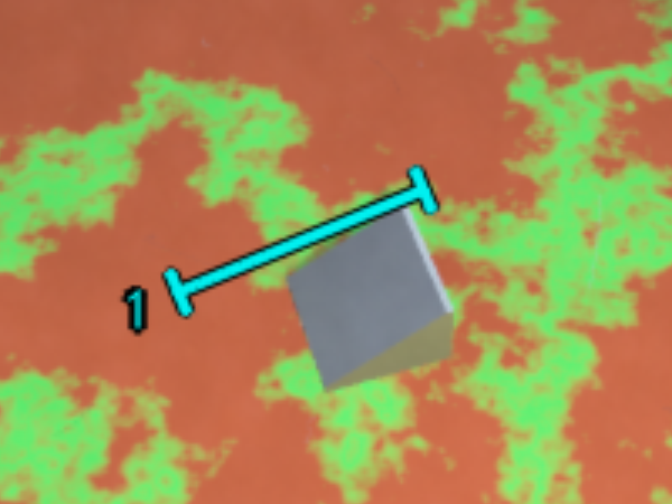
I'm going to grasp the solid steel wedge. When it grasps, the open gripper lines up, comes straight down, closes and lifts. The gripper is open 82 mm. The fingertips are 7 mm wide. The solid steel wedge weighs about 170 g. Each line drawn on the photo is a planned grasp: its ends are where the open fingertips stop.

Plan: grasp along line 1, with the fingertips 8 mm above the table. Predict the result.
The fingers miss it, and close on air.
